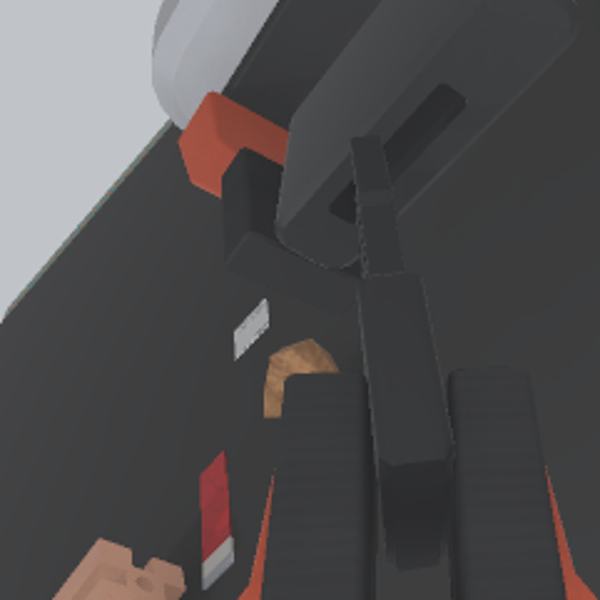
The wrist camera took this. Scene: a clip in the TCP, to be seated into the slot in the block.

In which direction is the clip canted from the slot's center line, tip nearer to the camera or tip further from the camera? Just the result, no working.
Nearer

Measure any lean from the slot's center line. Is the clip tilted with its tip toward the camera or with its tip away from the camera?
It's tilted 5° with its tip toward the camera.

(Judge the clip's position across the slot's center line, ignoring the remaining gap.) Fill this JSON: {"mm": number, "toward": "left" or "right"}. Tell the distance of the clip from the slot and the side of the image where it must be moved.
{"mm": 3.2, "toward": "right"}

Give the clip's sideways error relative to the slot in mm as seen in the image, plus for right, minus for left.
-3.2 mm

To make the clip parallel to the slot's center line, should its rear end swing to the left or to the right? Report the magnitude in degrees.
Left, 7 degrees

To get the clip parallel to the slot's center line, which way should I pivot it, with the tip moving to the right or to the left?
Right

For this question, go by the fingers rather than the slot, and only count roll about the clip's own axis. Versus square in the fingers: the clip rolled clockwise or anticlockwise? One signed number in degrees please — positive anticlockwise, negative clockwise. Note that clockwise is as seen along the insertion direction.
0

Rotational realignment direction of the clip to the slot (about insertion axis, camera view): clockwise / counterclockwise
clockwise

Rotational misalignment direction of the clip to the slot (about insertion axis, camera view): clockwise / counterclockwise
counterclockwise

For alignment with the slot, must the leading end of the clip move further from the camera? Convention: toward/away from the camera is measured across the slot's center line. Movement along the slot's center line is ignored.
No
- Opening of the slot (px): [393, 158]
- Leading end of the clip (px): [370, 202]
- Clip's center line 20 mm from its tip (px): [387, 315]
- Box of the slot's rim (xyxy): [325, 80, 470, 225]
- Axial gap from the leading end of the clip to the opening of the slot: 3.2 mm
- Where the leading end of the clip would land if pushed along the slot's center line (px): [370, 187]
